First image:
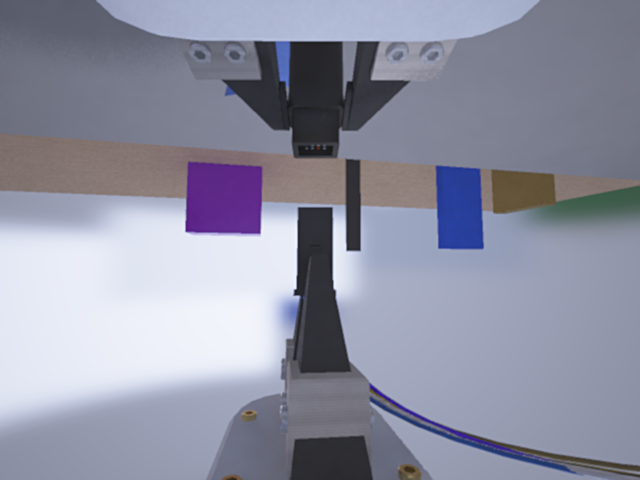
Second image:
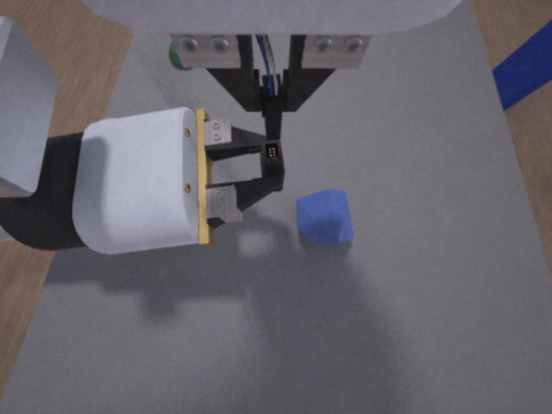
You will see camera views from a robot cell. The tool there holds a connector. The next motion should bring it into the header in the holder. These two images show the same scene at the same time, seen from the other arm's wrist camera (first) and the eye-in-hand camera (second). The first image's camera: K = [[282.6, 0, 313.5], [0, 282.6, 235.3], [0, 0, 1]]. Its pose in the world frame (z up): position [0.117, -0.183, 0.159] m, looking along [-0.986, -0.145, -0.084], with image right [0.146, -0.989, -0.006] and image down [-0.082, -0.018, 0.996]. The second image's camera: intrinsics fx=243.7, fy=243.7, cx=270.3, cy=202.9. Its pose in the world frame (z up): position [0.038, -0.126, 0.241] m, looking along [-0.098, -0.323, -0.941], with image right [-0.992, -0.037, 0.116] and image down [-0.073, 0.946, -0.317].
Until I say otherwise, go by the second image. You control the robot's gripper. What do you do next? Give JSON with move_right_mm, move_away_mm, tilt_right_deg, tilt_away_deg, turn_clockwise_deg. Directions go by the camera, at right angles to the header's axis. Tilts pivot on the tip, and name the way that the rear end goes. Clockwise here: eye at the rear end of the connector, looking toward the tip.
{"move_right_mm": 0.2, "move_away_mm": 0.0, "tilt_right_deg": 0, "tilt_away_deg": 0, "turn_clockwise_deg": 0}
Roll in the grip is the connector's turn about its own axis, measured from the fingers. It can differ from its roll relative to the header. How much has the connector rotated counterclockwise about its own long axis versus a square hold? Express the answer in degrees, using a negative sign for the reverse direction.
6
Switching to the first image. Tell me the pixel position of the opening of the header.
(315, 150)
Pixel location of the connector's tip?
(315, 209)
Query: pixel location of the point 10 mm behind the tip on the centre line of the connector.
(315, 240)
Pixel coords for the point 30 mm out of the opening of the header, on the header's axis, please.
(315, 239)
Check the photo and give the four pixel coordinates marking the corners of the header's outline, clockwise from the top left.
(297, 145), (333, 145), (332, 156), (298, 155)
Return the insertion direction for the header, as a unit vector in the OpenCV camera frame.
[0.01, -0.98, 0.20]
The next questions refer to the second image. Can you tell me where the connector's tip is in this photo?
(272, 130)
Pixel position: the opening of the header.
(272, 152)
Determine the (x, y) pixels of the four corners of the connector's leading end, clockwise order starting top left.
(264, 121), (277, 120), (280, 139), (266, 141)
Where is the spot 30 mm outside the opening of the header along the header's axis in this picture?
(273, 117)
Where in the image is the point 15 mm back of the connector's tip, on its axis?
(272, 109)
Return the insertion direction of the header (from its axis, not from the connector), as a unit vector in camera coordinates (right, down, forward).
[0.00, 0.31, 0.95]
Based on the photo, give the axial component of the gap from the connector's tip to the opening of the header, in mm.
21
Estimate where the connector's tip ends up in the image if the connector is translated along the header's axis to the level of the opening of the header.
(271, 152)
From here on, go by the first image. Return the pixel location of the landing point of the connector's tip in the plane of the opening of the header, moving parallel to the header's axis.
(315, 150)
